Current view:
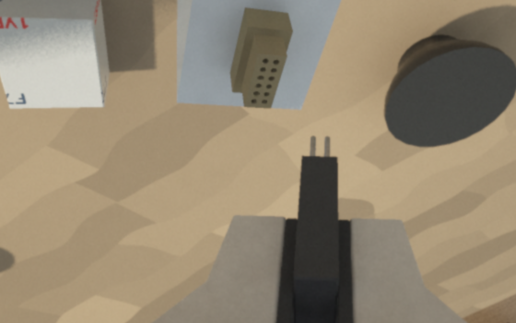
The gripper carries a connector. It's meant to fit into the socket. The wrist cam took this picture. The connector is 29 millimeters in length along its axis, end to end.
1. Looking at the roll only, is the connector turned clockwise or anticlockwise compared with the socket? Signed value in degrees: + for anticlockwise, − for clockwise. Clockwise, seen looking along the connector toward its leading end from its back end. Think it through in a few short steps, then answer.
Across its leading end, its midline runs from (310, 162) to (329, 163)
Matched to the socket, that would run from (310, 160) to (328, 164)
So it's rolled about 15° anticlockwise
So: 15
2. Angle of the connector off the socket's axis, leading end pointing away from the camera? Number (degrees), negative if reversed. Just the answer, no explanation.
8
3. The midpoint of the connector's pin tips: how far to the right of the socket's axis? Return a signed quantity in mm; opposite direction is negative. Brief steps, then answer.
Leading end at (319, 162), socket at (264, 82)
Gap along the axis ≈ 29.0 mm
Pushed straight in, it lands at (294, 62)
Its miss has a component of 33.2 px to the right
Scale that way ≈ 4.35 px/mm
Offset = 33.2 / 4.35 = 7.6 mm
So: 7.6
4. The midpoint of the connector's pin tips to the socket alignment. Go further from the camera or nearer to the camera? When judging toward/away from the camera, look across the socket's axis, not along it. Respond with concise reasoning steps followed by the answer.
Leading end at (319, 162), socket at (264, 82)
Gap along the axis ≈ 29.0 mm
Pushed straight in, it lands at (294, 62)
Its miss has a component of 13.8 px nearer to the camera
Scale that way ≈ 3.18 px/mm
Offset = 13.8 / 3.18 = 4.3 mm
So: further
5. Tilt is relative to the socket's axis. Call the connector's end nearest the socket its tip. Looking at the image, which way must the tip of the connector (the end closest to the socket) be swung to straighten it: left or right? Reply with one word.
left
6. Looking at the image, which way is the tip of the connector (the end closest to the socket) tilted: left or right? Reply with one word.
right
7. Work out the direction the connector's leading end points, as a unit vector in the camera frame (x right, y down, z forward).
[0.01, -0.59, 0.81]
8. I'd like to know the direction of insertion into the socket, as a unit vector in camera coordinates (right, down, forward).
[-0.21, -0.67, 0.71]
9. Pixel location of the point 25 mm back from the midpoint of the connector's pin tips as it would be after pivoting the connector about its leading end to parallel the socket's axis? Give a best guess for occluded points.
(352, 292)
